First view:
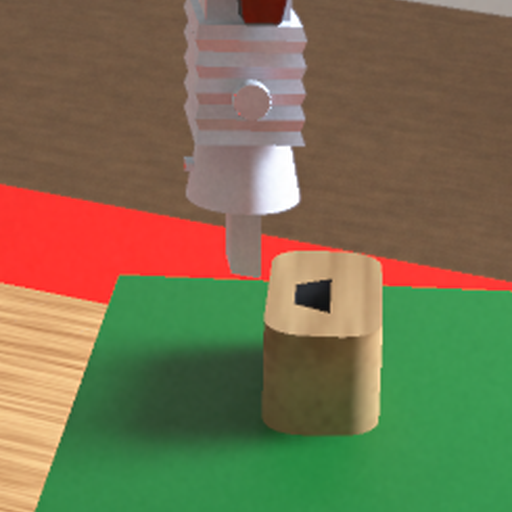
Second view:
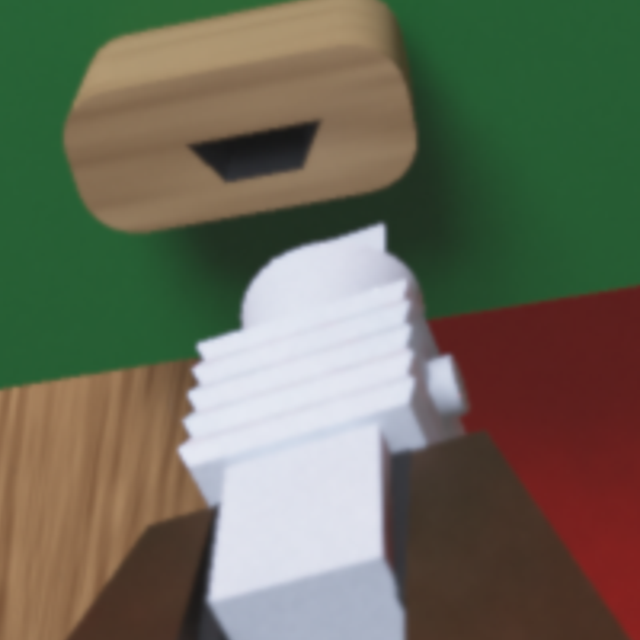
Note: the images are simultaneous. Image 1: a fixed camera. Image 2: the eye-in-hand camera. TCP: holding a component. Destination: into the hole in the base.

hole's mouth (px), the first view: (313, 294)
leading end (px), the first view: (242, 265)
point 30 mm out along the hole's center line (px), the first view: (317, 145)
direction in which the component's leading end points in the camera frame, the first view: [-0.09, 0.92, 0.38]
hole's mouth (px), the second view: (258, 154)
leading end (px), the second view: (333, 257)
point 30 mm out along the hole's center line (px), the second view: (243, 269)
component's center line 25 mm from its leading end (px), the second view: (330, 367)
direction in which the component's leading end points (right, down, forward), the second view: [0.06, -0.46, 0.88]
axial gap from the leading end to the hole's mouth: 0.0083 m
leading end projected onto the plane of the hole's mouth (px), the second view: (334, 226)
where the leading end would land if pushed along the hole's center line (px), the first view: (241, 306)

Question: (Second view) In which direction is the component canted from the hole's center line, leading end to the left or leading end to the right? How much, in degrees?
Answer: 0 deg

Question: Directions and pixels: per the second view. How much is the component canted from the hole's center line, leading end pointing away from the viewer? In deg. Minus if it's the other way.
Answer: 0

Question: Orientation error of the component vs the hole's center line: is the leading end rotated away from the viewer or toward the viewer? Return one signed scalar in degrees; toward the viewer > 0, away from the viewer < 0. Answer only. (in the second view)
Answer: 0

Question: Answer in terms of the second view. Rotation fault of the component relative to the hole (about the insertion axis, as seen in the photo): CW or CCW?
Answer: CCW

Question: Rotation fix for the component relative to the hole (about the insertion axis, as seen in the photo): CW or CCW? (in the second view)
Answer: CW

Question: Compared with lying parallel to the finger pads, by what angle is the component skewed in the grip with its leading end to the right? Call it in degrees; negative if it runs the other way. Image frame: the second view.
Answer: 0

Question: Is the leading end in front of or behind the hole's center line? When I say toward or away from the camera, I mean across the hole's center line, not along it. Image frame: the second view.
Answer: behind
